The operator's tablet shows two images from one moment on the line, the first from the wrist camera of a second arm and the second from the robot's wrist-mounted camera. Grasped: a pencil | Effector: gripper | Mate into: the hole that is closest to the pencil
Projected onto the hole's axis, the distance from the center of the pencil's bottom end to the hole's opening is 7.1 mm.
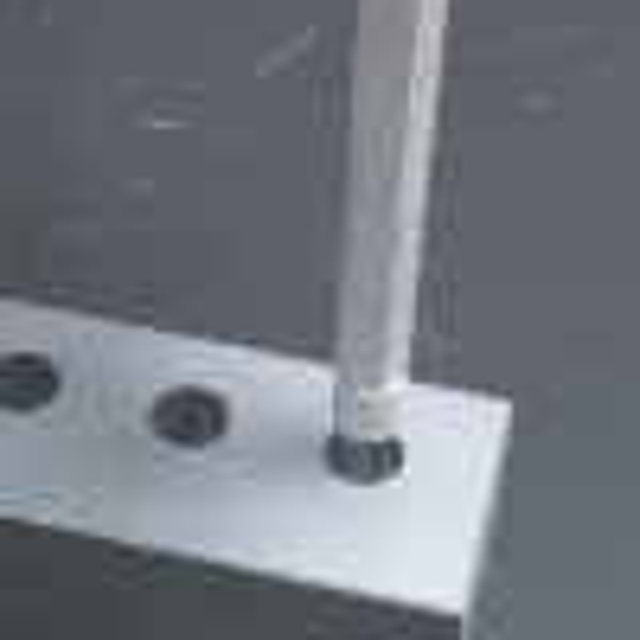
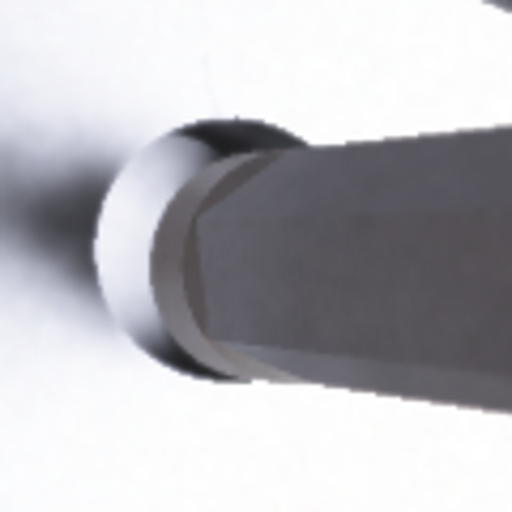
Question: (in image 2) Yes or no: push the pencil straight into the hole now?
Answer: Yes. It's lined up and straight, so slide it straight in.

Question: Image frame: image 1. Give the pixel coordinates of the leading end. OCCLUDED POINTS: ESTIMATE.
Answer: (367, 420)

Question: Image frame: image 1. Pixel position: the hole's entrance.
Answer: (363, 452)

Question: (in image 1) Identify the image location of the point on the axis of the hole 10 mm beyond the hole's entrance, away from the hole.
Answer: (367, 401)

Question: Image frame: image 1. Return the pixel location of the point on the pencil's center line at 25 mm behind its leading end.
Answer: (378, 282)

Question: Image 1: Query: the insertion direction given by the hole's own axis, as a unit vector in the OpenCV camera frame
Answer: [-0.01, 0.66, 0.75]

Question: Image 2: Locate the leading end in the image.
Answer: (259, 266)

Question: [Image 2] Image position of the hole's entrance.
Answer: (231, 250)

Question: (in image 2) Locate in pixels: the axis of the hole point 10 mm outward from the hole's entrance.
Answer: (272, 249)

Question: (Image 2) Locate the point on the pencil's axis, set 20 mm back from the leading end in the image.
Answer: (351, 268)

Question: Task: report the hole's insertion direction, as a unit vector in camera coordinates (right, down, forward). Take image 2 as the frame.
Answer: [-0.28, 0.00, 0.96]

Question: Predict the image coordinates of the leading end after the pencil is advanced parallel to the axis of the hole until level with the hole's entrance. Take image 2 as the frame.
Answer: (230, 266)

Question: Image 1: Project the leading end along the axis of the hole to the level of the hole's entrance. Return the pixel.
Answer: (364, 456)
